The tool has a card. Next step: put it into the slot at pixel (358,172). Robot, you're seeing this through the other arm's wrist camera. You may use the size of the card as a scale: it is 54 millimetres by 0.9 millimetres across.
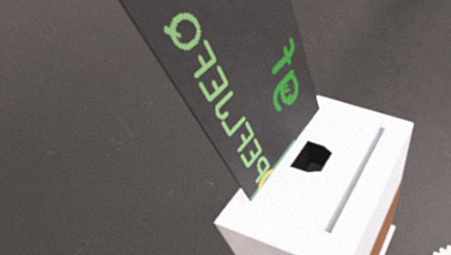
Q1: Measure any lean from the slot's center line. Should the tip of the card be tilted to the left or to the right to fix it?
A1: The tip should be tilted to the left.

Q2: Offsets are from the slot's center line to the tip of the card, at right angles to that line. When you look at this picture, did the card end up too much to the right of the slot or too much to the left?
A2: left

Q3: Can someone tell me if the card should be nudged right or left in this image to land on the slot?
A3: It should be nudged right.

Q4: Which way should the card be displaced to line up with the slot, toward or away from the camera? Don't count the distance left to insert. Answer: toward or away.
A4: toward

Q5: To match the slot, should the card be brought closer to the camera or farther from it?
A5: Closer

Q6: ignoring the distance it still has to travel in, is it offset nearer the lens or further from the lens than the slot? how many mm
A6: further from the lens, 13.7 mm

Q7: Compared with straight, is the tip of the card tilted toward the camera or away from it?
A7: The tip is tilted 5° toward the camera.

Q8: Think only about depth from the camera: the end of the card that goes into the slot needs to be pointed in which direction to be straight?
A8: Away from the camera
